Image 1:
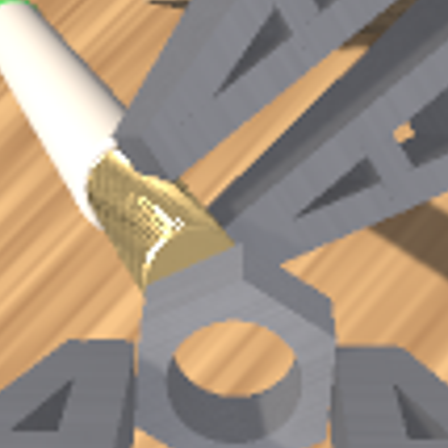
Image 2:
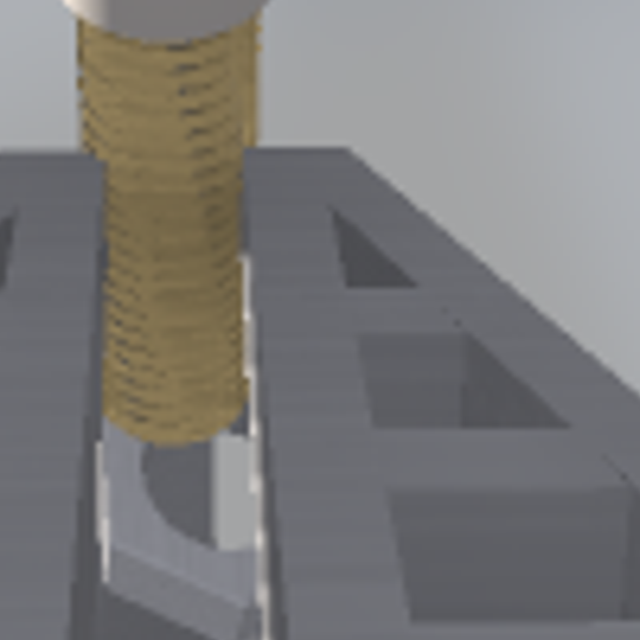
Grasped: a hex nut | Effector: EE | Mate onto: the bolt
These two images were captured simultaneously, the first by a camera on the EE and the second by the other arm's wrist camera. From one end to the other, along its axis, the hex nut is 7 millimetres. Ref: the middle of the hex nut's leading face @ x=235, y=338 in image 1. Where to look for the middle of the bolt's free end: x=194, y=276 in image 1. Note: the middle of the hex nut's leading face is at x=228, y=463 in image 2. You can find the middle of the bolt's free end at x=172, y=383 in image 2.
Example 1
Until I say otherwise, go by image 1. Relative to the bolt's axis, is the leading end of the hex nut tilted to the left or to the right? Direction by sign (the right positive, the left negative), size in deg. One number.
15
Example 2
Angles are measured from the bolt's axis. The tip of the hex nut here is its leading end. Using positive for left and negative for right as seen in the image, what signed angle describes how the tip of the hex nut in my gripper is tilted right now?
-15°
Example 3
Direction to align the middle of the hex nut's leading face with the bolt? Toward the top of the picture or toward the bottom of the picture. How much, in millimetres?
2.5 mm up
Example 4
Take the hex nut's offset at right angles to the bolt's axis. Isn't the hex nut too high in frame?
No
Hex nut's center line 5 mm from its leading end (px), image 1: x=234, y=370
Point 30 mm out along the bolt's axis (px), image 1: x=317, y=443
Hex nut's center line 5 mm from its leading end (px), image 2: x=220, y=499
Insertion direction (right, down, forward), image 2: [0.00, -0.76, -0.65]
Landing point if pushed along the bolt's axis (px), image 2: x=230, y=379
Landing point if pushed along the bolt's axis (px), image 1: x=212, y=307
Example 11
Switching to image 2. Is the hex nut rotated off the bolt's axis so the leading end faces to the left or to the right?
Right
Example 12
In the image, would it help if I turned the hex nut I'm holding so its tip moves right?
No
